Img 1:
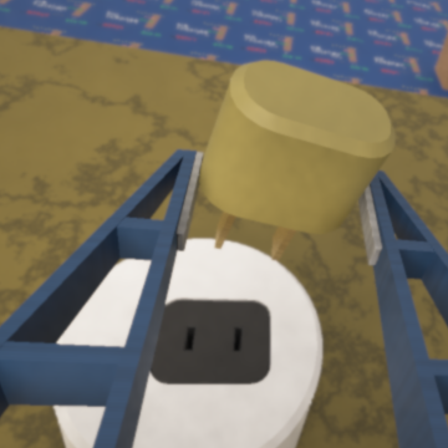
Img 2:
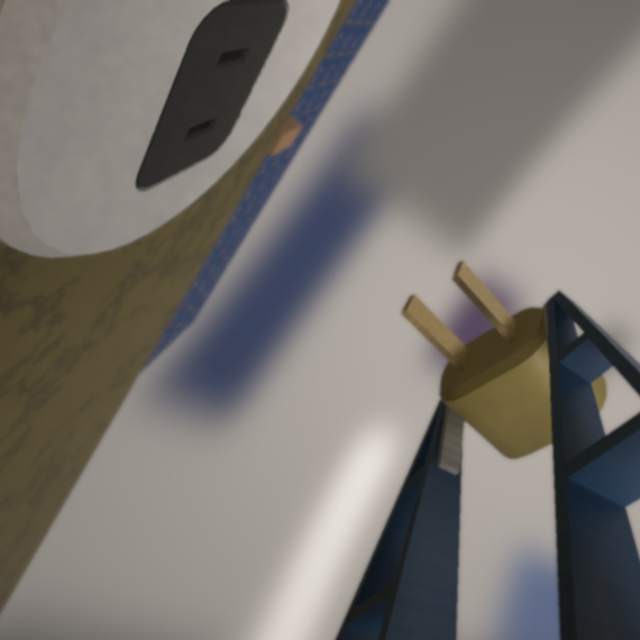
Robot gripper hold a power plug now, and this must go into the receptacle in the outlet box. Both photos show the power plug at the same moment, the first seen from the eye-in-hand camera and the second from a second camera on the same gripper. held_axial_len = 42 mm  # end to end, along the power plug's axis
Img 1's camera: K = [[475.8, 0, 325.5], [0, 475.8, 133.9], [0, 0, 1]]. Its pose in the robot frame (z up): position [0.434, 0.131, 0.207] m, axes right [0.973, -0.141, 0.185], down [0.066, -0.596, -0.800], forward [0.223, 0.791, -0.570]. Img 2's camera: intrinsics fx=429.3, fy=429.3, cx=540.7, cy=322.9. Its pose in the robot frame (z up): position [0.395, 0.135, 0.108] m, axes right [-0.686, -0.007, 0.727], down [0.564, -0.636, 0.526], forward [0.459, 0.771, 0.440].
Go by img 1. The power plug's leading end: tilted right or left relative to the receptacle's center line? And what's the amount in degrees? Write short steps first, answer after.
Leading end at (247, 243)
30 mm back along its center line: (295, 150)
If it were straight, that would be at (262, 134)
The difference has a component of 34.0 px right
At about 5.47 px/mm, that's 34.0 / 5.47 = 6.2 mm
Its tail end leans asin(6.2 / 30) = 12° that way, so its leading end points left
So: Left, 12°
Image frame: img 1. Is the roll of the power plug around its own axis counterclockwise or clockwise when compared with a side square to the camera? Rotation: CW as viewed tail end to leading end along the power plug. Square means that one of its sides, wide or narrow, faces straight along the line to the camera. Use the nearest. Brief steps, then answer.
Across its leading end, its midline runs from (215, 236) to (278, 250)
Square to the camera, that would run from (218, 229) to (276, 258)
So it's rolled about 17° counterclockwise
So: Counterclockwise
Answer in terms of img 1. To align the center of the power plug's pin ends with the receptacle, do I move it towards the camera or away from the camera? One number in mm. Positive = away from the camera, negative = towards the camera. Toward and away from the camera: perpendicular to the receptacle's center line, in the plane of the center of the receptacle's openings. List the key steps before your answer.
Img 1: leading end at (247, 243), receptacle at (214, 338)
Img 2: leading end at (431, 285), receptacle at (216, 95)
Let g be the gap along the axis, d the offset away from img 1's camera, and s the offset to the right in img 1
s ≈ 5.3 mm
In img 1 it looks 19.1 mm out along the axis: 0.51 g + 0.86 d - 0.03 s = 19.1
In img 2 it looks 39.8 mm out along the axis: 0.96 g + 0.26 d + 0.13 s = 39.8
Solving: g = 41.3 mm, d = -2.1 mm
So: 2.1
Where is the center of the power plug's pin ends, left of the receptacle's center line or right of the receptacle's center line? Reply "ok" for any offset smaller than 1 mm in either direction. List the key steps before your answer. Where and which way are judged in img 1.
Leading end at (247, 243), receptacle at (214, 338)
Gap along the axis ≈ 41.5 mm
Pushed straight in, it lands at (233, 346)
Its miss has a component of 19.8 px right
Scale that way ≈ 3.76 px/mm
Offset = 19.8 / 3.76 = 5.3 mm
So: Right
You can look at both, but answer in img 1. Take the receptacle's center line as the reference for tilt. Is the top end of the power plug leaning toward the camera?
Yes
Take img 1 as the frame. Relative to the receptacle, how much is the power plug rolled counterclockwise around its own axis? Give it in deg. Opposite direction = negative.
-2
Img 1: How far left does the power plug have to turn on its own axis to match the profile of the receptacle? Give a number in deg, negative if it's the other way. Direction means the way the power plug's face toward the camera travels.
-2
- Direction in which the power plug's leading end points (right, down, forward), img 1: [-0.39, 0.71, 0.59]
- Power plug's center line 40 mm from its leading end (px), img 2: (549, 411)
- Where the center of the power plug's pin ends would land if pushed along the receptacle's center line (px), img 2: (194, 127)
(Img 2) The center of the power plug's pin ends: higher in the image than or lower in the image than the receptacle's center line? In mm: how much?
Lower, 5.7 mm
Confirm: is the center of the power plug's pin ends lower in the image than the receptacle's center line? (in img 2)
Yes
